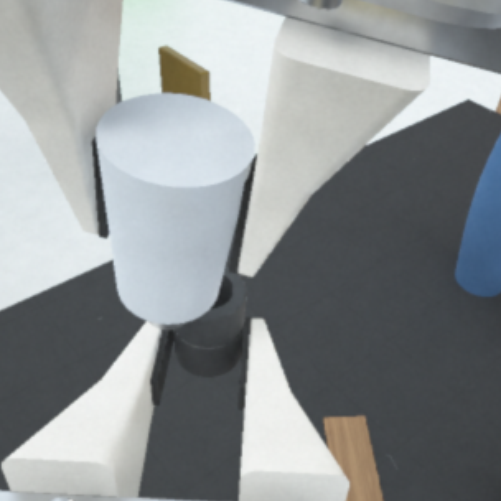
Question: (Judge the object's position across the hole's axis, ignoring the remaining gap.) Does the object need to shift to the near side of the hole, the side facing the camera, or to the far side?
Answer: far
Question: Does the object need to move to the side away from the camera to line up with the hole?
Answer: Yes
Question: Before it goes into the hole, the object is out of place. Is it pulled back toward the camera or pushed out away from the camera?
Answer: Pulled back
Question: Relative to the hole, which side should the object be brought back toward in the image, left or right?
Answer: Right
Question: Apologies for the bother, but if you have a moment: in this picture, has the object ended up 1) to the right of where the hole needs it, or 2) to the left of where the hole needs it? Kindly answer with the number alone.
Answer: 2
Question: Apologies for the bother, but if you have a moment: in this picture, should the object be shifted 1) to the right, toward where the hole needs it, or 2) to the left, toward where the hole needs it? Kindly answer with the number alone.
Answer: 1
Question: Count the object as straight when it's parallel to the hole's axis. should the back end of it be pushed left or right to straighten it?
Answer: left
